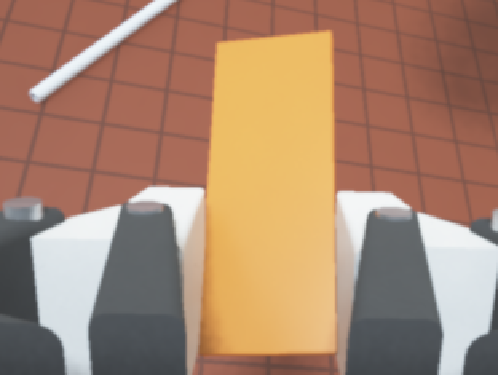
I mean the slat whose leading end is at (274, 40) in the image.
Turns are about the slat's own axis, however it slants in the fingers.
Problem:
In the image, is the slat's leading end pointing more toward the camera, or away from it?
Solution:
Away
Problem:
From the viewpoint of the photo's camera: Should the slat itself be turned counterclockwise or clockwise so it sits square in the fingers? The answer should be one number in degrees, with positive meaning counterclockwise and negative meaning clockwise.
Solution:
-13
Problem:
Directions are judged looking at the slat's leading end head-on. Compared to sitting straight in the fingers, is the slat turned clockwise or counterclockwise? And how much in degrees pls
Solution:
13° clockwise
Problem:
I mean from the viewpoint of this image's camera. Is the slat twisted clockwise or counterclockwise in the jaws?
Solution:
Counterclockwise
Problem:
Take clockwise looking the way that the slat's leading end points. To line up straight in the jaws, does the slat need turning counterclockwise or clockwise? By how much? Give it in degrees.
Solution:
13° clockwise
